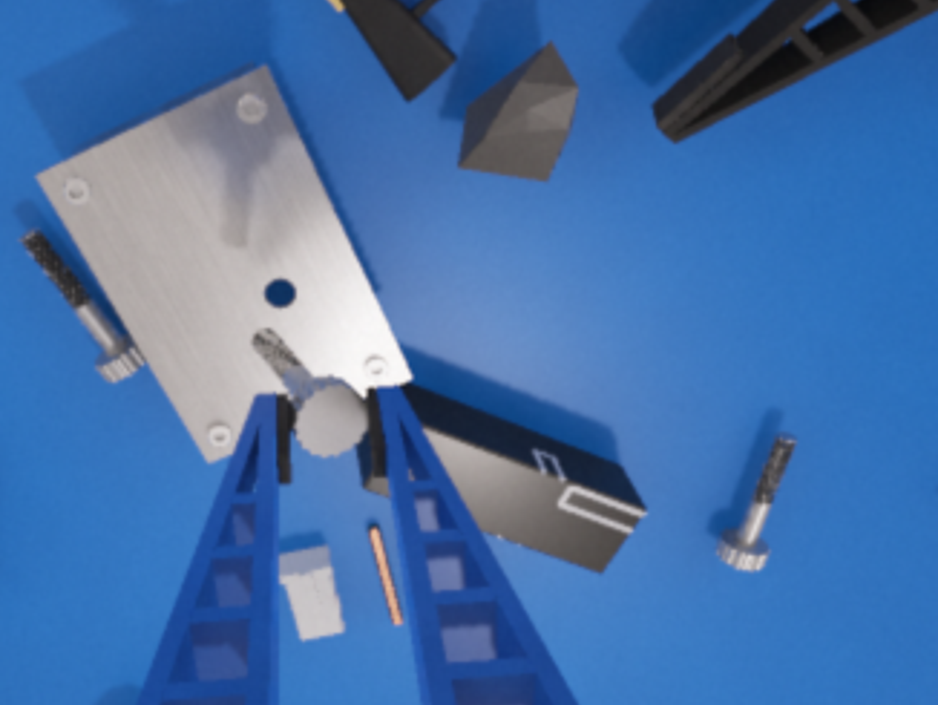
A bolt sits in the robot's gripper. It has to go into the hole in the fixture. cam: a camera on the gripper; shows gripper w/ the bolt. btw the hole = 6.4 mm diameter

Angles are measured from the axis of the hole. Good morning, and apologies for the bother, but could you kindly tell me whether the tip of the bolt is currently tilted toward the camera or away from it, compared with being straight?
Away

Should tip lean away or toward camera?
toward

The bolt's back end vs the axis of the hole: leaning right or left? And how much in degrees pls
right, 17 degrees

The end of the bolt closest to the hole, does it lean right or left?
It leans left.
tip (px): [263, 339]
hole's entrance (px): [280, 293]
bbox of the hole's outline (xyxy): [263, 278, 296, 308]
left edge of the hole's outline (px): [263, 294]
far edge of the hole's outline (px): [280, 308]
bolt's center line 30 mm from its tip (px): [322, 408]
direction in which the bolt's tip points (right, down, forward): [-0.35, -0.41, 0.84]
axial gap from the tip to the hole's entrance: 20.7 mm
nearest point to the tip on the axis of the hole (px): [282, 338]
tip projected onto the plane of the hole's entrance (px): [262, 294]
